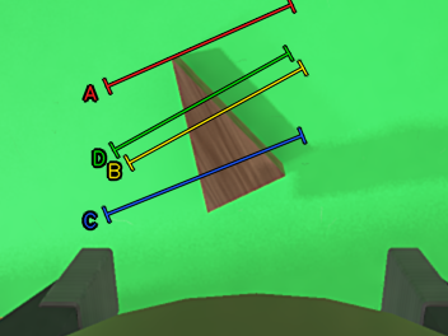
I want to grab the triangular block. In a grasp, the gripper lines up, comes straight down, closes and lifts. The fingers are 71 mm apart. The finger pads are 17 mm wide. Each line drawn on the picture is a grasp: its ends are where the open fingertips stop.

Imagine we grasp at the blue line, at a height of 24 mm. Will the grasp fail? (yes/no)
yes
